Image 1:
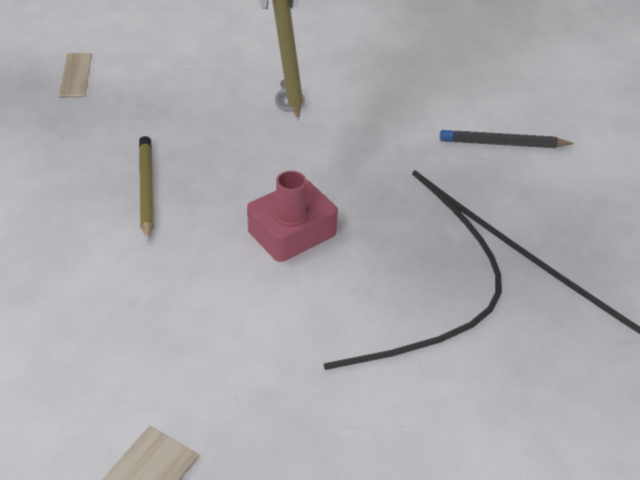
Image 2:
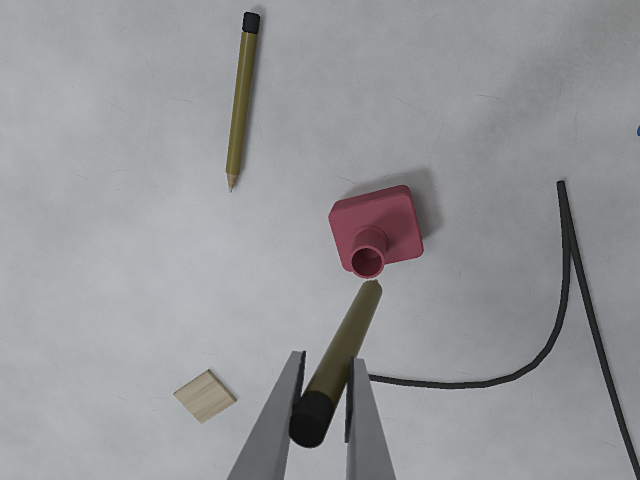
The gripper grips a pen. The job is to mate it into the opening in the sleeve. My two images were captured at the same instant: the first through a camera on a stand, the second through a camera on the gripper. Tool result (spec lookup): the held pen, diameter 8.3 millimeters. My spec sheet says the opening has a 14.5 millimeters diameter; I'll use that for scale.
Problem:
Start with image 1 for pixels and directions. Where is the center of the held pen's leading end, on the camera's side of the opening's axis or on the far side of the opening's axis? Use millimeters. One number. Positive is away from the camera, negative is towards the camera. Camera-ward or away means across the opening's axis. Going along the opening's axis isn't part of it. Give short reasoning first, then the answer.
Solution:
Image 1: leading end at (298, 120), opening at (291, 180)
Image 2: leading end at (376, 279), opening at (366, 262)
Let g be the gap along the axis, d the offset away from image 1's camera, and s the offset to the right in image 1
s ≈ 3.1 mm
In image 1 it looks 32.0 mm out along the axis: 0.75 g + 0.66 d = 32.0
In image 2 it looks 6.3 mm out along the axis: 0.37 g - 0.9 d + 0.21 s = 6.3
Solving: g = 35.4 mm, d = 8.3 mm
Answer: +8.3

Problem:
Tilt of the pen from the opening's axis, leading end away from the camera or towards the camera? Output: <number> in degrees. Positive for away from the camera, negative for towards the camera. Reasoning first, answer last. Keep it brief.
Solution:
If it were straight, the pen would be seen about 53° from end-on
It's seen about 54° from end-on
Its rear end leans 54 - 53 = 1° away from the camera, so its leading end points towards the camera
Answer: -1

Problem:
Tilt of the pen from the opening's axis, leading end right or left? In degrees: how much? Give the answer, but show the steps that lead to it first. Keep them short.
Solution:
Leading end at (298, 120)
50 mm back along its center line: (286, 39)
If it were straight, that would be at (300, 40)
The difference has a component of 13.8 px left
At about 2.01 px/mm, that's 13.8 / 2.01 = 6.9 mm
Its rear end leans asin(6.9 / 50) = 8° that way, so its leading end points right
Answer: right, 8 degrees
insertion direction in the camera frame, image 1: [-0.04, 0.71, 0.71]
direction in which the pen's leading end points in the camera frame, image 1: [0.10, 0.72, 0.69]
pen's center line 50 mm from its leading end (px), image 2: (350, 336)
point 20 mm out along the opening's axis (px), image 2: (364, 279)
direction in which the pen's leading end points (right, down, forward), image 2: [0.27, -0.25, 0.93]
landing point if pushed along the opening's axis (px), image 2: (379, 249)
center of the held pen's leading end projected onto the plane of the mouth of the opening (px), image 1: (296, 170)

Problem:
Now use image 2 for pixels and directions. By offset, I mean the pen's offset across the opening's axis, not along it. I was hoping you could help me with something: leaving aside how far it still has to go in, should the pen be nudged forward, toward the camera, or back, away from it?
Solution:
back

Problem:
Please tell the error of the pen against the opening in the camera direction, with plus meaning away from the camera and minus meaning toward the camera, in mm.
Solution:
-7.2 mm

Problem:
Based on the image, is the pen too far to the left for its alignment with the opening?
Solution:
No

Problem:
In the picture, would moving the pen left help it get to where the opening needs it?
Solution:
Yes
